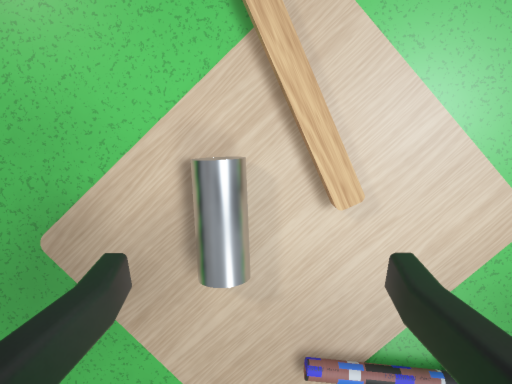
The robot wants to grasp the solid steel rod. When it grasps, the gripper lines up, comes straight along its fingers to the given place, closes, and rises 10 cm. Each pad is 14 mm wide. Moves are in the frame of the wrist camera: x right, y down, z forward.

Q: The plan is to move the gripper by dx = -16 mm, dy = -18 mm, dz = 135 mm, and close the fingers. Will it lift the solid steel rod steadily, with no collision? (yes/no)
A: yes
